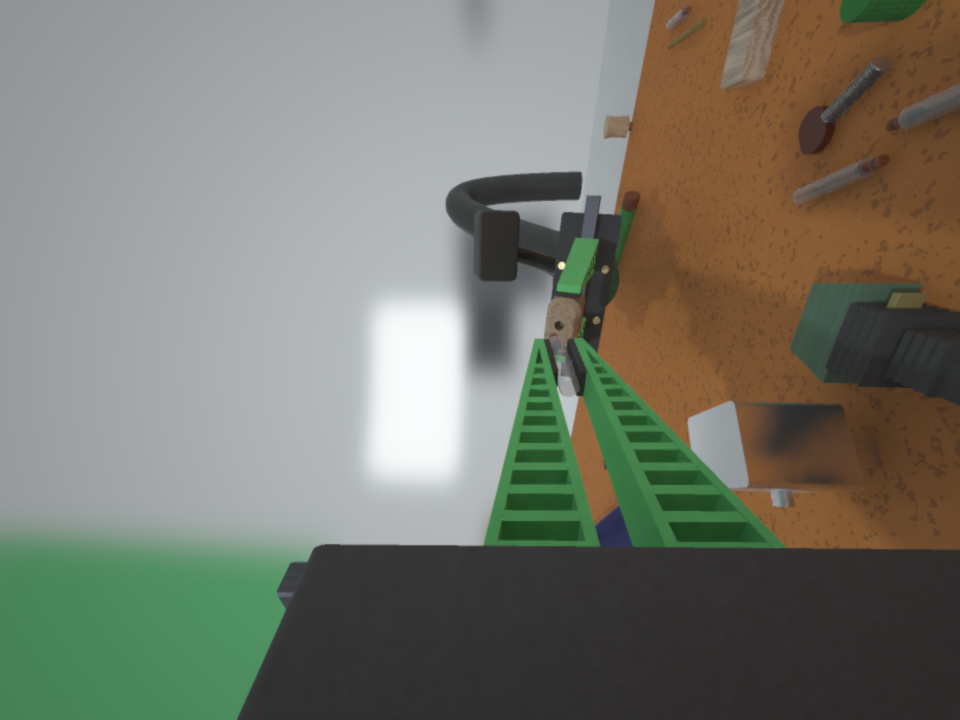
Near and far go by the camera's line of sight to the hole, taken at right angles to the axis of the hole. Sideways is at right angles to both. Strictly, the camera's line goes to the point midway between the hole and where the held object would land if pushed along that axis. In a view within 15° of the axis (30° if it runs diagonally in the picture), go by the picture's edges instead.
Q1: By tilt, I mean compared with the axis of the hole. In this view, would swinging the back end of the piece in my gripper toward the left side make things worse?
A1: No

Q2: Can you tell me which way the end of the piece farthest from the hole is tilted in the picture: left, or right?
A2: Right

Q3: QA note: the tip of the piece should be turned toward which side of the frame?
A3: Right

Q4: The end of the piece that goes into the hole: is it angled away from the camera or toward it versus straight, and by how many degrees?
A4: Toward the camera, 3°

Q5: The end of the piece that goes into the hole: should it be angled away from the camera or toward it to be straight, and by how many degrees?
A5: Away from the camera, 3°

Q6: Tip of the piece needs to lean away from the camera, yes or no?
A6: Yes
